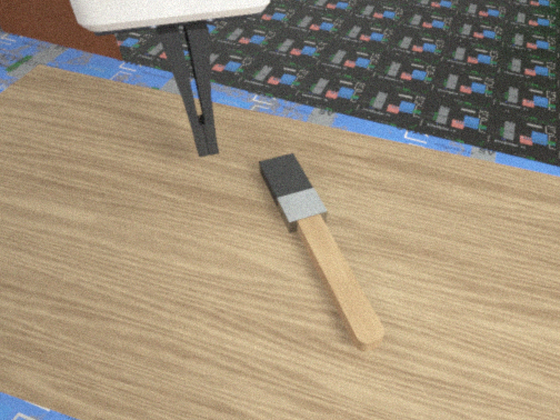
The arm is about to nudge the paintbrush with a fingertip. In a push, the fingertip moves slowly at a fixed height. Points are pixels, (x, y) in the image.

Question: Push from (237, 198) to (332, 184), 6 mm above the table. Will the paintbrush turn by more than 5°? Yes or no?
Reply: Yes
